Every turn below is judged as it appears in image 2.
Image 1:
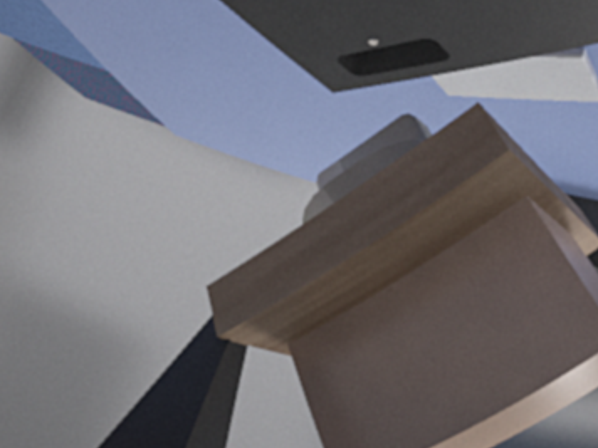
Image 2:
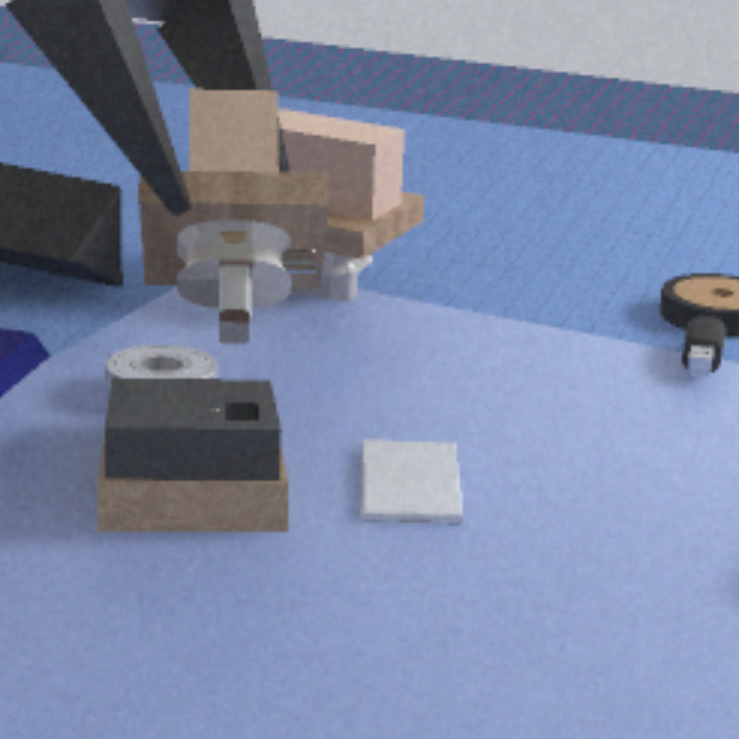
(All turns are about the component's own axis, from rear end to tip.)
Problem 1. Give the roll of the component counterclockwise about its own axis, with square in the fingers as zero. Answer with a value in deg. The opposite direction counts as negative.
-30
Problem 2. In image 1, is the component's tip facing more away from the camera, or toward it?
Away
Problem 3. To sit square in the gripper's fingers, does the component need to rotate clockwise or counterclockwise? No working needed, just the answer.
Counterclockwise
